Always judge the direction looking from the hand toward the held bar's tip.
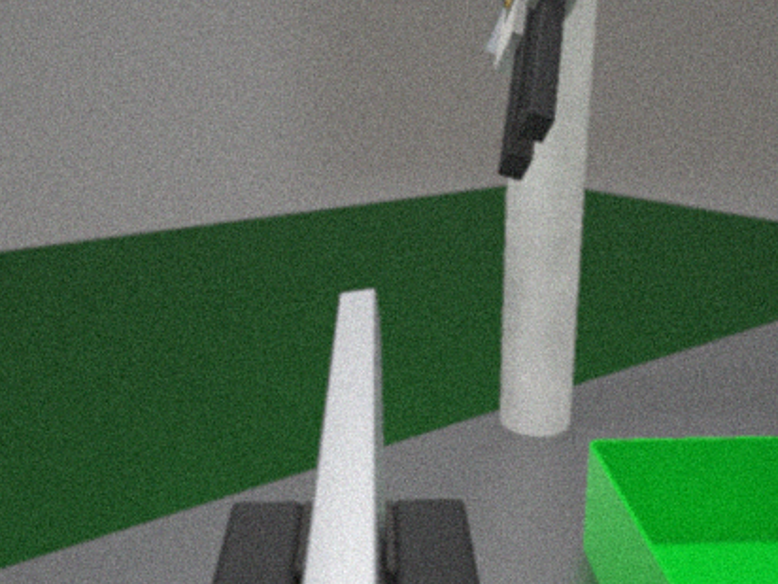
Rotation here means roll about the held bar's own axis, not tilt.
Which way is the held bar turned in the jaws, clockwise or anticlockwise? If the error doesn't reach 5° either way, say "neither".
Anticlockwise
